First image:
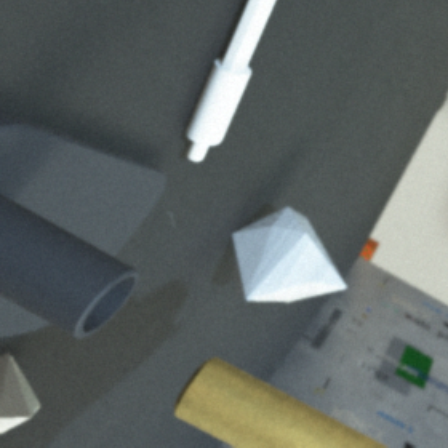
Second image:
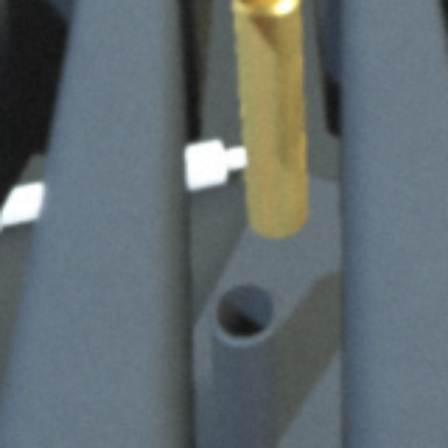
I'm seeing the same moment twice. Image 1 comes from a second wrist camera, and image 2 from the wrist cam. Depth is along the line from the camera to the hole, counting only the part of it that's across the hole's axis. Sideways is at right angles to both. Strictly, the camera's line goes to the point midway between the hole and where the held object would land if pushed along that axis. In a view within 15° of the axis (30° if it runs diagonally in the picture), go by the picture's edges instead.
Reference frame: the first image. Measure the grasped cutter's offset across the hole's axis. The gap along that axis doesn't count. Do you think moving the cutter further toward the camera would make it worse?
No
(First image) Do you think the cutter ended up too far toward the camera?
No
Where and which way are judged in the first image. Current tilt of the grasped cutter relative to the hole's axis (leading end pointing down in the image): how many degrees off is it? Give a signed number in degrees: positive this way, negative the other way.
1
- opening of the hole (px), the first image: (110, 303)
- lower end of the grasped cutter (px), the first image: (191, 382)
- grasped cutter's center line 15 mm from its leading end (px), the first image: (259, 418)
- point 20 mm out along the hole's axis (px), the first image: (199, 353)
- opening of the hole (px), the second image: (245, 310)
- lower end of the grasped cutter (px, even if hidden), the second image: (277, 218)
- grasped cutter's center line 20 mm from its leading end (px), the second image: (273, 130)
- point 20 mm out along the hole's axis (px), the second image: (241, 230)
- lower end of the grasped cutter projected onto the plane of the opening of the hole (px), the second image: (279, 303)
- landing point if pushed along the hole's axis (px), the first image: (97, 330)
